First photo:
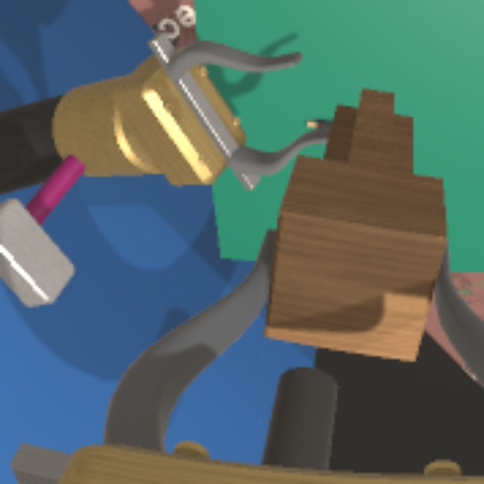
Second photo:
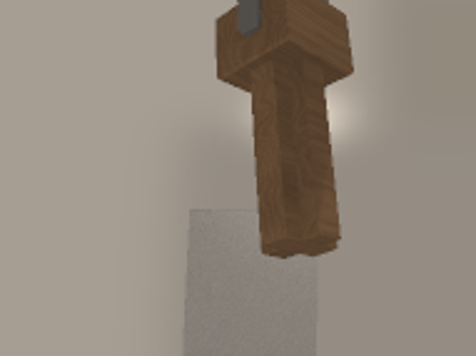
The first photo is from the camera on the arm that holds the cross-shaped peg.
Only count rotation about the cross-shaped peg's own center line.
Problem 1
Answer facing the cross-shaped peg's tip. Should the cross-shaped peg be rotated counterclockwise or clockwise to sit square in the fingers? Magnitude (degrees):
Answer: 8° clockwise
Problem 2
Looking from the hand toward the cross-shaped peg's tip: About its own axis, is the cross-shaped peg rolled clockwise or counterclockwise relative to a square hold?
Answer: clockwise
